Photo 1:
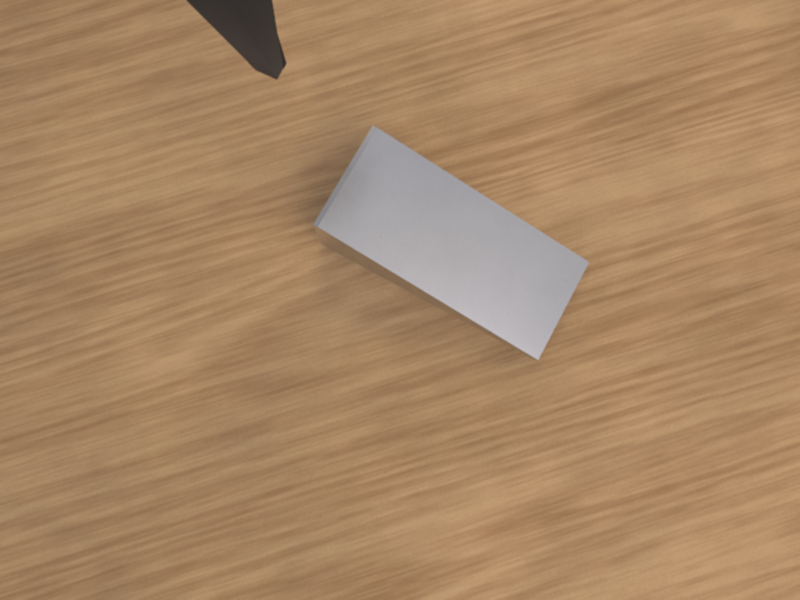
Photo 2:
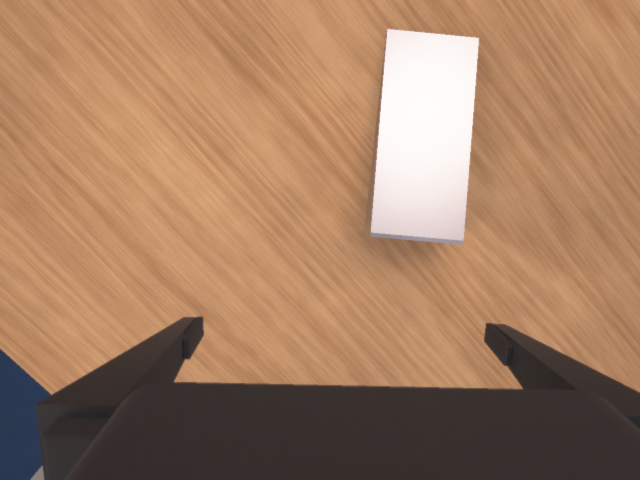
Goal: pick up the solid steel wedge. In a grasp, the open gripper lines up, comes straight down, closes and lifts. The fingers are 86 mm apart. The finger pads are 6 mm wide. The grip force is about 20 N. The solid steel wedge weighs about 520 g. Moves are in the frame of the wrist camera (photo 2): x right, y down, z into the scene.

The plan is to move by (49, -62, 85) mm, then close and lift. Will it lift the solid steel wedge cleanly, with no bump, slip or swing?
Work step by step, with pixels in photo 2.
Open fingertips: (347, 167) and (522, 172)
Their height above the table: 14 mm
Way in: clear.
The fingers overlap it by 7 mm from their tips.
Width at the pads: 44 mm
Once gripped, the pads press on it head-on.
Weight: about 520 g
Center of mass: (418, 163), 3 mm horizontally from the middle of where it's gripped
The pads can hold that.
Answer: Yes

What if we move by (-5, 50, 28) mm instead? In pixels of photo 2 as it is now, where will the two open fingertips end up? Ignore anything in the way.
(209, 448) and (443, 452)

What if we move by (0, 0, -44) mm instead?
(151, 364) and (558, 373)
